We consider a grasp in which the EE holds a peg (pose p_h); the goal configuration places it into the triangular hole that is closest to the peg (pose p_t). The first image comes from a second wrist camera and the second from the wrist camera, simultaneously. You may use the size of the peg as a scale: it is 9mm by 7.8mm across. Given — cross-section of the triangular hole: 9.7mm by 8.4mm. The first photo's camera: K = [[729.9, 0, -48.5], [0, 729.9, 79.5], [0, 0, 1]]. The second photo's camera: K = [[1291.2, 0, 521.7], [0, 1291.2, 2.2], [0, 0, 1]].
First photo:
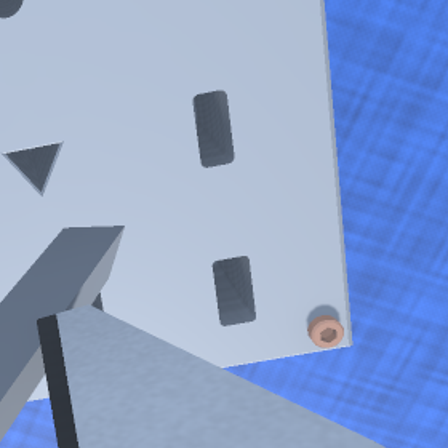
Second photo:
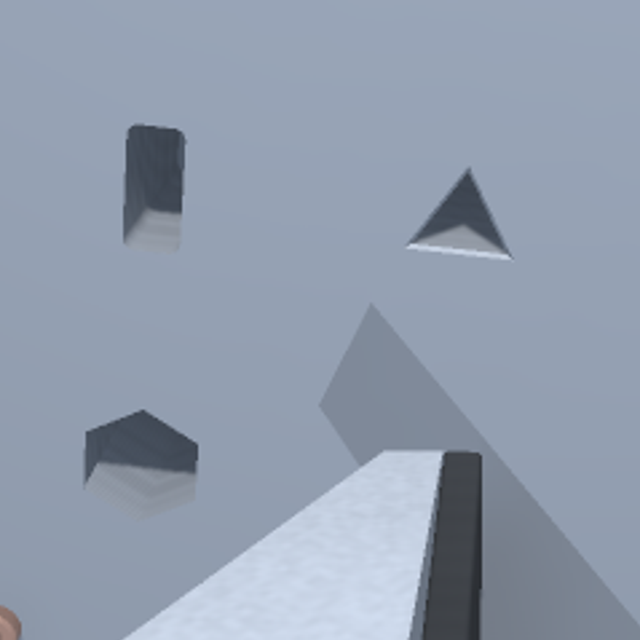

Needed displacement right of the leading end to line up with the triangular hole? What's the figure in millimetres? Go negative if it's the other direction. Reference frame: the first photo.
-5

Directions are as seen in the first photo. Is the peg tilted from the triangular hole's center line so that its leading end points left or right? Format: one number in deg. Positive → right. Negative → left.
31

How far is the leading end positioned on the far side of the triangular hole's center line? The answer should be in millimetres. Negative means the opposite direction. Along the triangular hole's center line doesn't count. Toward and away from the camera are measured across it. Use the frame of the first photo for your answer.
2

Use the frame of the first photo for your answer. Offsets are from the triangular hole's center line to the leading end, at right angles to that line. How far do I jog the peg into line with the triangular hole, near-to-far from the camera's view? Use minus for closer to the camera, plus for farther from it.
-2 mm

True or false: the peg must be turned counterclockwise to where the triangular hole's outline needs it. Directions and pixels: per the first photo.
False

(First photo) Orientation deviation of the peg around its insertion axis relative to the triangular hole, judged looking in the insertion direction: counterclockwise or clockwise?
counterclockwise
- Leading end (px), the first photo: x=98, y=244
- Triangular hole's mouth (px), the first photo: x=35, y=163
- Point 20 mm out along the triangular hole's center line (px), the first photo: x=49, y=214
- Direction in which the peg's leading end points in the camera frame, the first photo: [0.52, -0.31, 0.80]
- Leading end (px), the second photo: x=372, y=360
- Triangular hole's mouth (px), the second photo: x=462, y=225
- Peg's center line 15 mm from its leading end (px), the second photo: x=461, y=475
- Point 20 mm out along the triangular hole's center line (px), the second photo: x=448, y=325
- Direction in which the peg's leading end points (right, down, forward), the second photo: [-0.50, -0.30, 0.81]
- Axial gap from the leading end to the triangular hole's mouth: 29 mm
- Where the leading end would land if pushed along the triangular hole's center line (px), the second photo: x=408, y=207
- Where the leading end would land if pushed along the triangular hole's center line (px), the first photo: x=68, y=164
